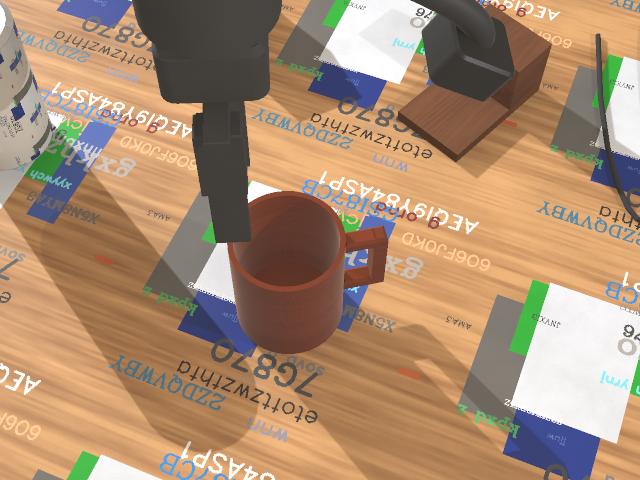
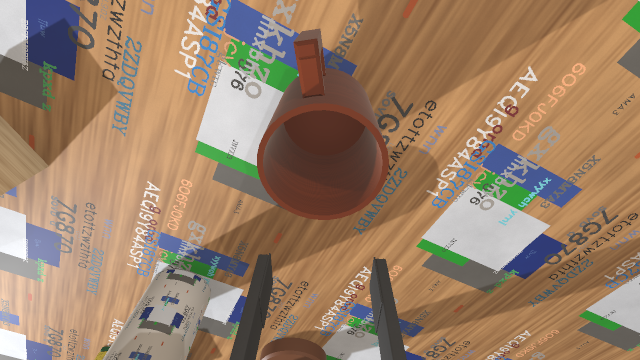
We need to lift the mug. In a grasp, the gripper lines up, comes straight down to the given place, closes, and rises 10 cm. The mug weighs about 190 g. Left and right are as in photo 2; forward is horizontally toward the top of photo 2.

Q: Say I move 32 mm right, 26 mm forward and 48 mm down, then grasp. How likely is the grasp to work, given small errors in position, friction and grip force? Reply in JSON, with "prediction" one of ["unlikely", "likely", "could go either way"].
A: {"prediction": "could go either way"}

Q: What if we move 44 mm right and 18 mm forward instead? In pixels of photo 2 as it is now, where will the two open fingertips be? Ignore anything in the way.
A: (367, 241) and (475, 245)

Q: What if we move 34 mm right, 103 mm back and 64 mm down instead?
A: (336, 299) and (393, 301)

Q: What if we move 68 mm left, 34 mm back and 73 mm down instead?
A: (200, 224) and (263, 226)

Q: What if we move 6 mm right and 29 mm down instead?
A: (291, 229) and (376, 232)

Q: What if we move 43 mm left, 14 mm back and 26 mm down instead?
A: (207, 248) and (288, 251)

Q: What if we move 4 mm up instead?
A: (270, 275) and (372, 278)

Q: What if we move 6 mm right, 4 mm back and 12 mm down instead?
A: (287, 257) and (378, 260)

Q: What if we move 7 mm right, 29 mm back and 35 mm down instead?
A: (296, 258) and (372, 261)
